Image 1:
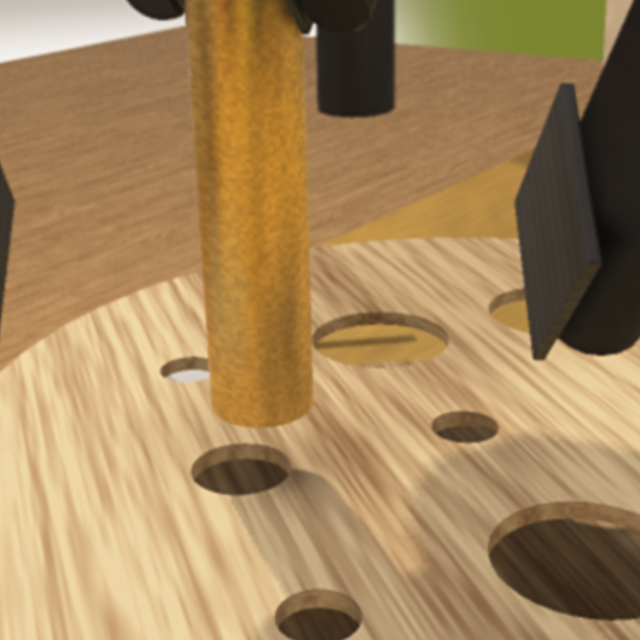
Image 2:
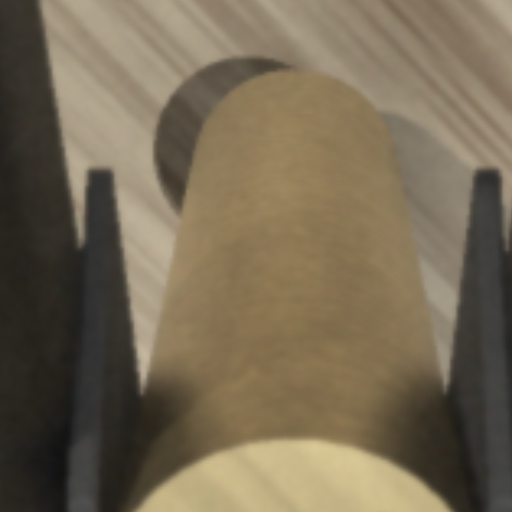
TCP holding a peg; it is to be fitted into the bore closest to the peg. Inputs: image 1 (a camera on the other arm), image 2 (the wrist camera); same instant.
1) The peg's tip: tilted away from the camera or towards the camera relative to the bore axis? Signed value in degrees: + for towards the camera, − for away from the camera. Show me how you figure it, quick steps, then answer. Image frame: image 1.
If it were straight, the peg would be seen about 63° from end-on
It's seen about 60° from end-on
Its rear end leans 63 - 60 = 3° towards the camera, so its tip points away from the camera
=> -3

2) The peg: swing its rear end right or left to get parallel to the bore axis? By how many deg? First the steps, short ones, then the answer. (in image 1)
Tip at (262, 401)
50 mm back along its center line: (251, 168)
If it were straight, that would be at (250, 164)
The difference has a component of 0.6 px right
At about 5.3 px/mm, that's 0.6 / 5.3 = 0.1 mm
Its rear end leans asin(0.1 / 50) = 0° that way
=> 0 degrees

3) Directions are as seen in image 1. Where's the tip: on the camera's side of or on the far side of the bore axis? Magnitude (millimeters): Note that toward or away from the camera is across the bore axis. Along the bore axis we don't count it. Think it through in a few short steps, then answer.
Tip at (262, 401), bore at (240, 468)
Gap along the axis ≈ 16.5 mm
Pushed straight in, it lands at (265, 471)
Its miss has a component of 4.8 px towards the camera
Scale that way ≈ 2.45 px/mm
Offset = 4.8 / 2.45 = 2.0 mm
=> 2.0 mm to the camera's side
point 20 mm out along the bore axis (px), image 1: (235, 382)
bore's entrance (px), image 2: (249, 154)
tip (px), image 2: (295, 172)
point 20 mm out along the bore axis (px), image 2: (240, 188)
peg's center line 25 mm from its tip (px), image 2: (294, 232)
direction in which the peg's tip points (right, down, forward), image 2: [0.00, -0.37, 0.93]
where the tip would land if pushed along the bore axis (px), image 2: (299, 145)
